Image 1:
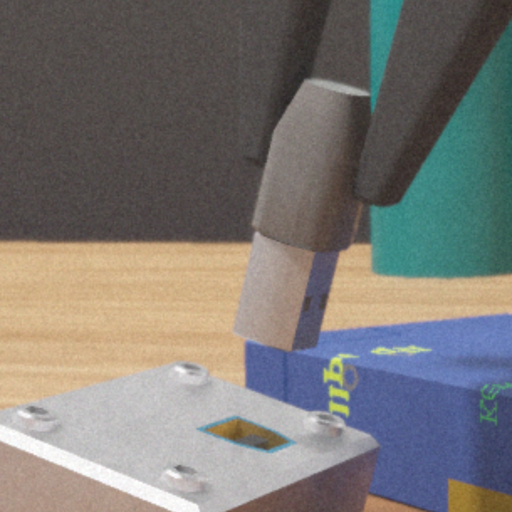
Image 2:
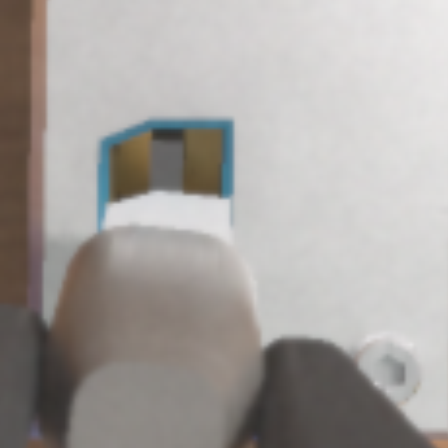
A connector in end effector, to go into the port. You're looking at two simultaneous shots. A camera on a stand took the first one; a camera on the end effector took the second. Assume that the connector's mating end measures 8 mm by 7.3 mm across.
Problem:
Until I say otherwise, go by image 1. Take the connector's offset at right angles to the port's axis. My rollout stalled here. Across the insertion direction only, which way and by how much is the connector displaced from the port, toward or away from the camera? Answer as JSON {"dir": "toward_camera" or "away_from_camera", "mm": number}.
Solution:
{"dir": "away_from_camera", "mm": 1.3}
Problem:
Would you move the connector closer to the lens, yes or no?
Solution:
Yes
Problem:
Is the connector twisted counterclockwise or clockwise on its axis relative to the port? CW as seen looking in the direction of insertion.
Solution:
clockwise
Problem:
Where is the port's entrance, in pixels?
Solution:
(249, 435)
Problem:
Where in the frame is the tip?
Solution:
(276, 340)
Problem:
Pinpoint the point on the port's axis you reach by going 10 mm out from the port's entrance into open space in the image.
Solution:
(269, 353)
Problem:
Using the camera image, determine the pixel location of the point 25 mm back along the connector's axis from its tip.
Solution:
(328, 124)
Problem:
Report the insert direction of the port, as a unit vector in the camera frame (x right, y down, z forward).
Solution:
[-0.21, 0.92, 0.33]
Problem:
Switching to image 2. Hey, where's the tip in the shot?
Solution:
(162, 255)
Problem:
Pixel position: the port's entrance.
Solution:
(165, 190)
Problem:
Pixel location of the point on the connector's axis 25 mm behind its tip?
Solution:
(149, 402)
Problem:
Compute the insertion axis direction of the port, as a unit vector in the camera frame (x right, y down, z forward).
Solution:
[-0.03, -0.02, 1.00]
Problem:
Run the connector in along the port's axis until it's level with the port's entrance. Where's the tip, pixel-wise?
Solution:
(166, 211)
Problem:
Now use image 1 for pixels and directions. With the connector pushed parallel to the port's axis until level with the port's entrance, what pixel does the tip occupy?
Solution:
(254, 432)
